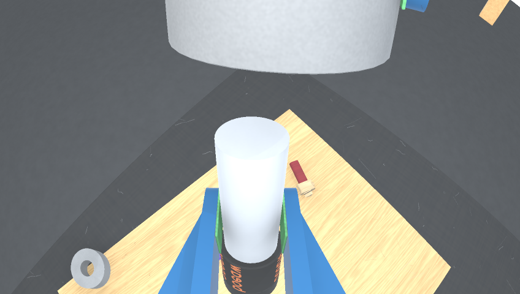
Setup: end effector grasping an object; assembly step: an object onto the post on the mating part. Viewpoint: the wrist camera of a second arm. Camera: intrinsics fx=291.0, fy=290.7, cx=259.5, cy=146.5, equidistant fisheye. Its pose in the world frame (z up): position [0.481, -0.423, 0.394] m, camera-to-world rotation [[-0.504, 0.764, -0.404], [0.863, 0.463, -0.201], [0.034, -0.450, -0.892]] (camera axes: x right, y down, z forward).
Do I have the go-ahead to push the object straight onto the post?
Not yet. Shift the object 6.6 mm left and 7.3 mm toward the camera. Then slide it straight on.
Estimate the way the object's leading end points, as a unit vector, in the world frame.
[0.38, 0.22, -0.90]
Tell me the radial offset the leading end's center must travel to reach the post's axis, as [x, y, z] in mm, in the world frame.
[8.9, -2.8, 3.0]
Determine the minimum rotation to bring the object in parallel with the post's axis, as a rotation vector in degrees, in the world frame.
[0, 0, 0]
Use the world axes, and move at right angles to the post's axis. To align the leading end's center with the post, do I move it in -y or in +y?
-y
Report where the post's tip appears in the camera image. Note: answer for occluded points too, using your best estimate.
(252, 136)
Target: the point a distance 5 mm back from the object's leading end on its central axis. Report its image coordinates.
(281, 14)
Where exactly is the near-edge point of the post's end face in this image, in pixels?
(249, 160)
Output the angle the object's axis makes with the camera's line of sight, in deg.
75 degrees
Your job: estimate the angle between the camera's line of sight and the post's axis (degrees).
55 degrees
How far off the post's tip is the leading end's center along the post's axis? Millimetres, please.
28.4 mm
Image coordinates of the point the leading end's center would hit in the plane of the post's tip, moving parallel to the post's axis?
(274, 123)
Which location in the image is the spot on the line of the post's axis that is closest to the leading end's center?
(253, 39)
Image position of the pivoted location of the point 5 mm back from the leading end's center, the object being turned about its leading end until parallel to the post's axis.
(281, 14)
